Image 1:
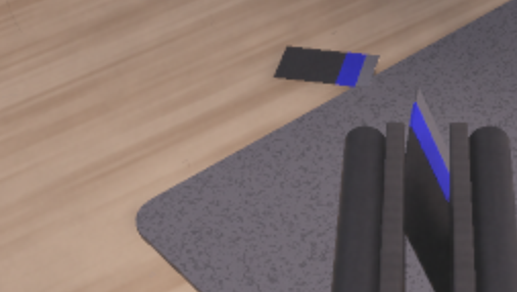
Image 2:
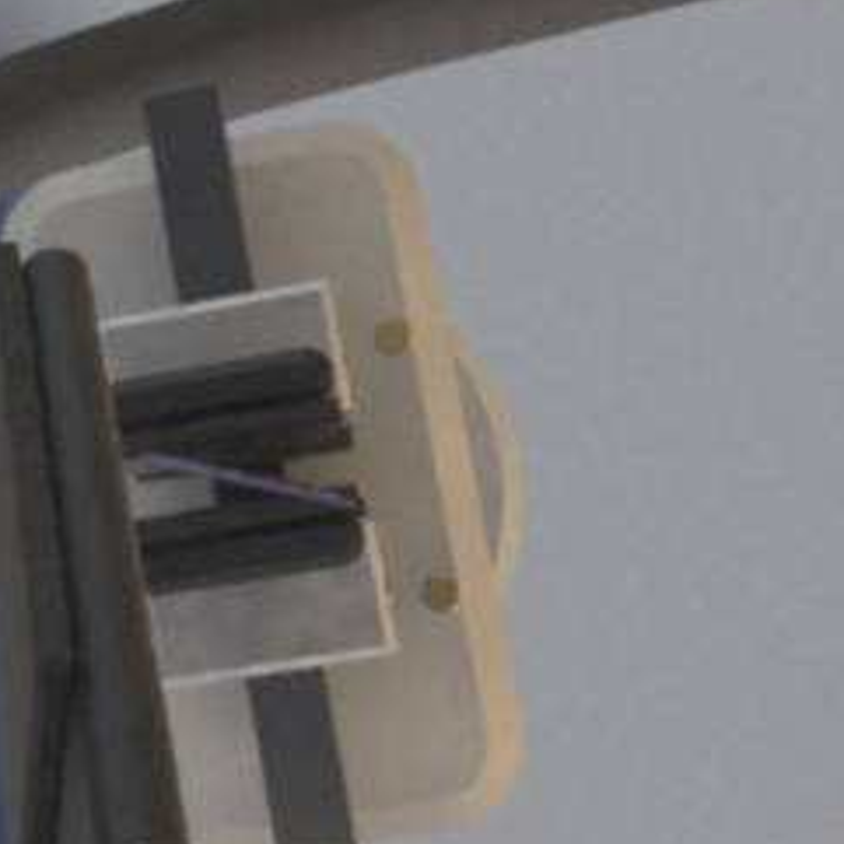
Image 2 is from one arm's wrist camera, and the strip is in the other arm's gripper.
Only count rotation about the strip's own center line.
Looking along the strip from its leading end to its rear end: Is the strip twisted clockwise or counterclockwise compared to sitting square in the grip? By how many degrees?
clockwise, 23 degrees
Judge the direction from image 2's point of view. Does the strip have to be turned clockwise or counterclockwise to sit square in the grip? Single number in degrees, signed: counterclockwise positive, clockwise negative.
23
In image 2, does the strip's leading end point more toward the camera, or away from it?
toward
